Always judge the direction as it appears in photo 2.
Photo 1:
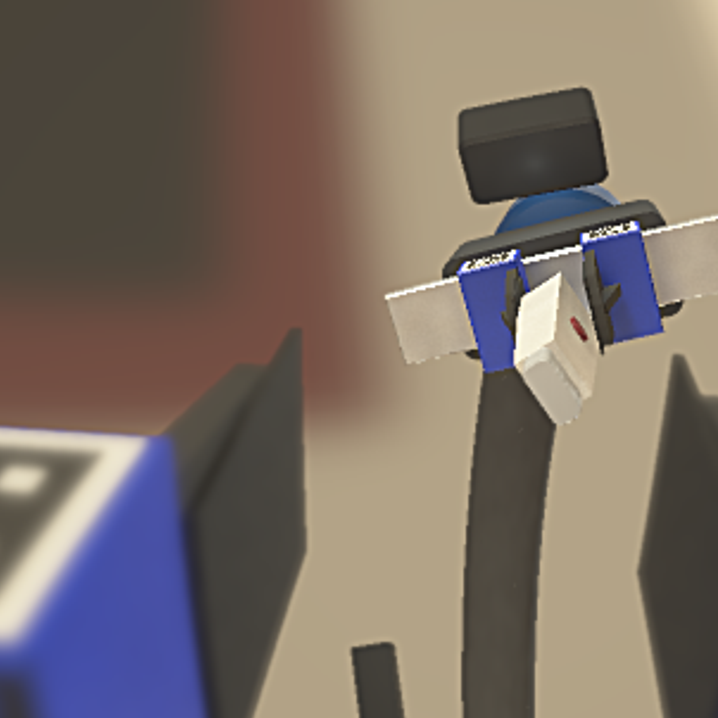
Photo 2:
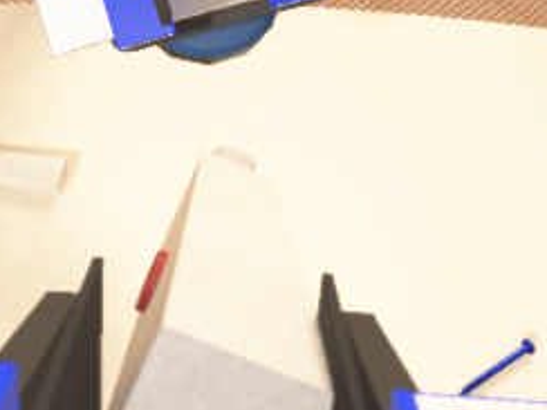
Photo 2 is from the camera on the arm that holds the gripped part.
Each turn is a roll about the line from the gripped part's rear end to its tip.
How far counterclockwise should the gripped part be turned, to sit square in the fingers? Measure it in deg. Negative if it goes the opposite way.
20
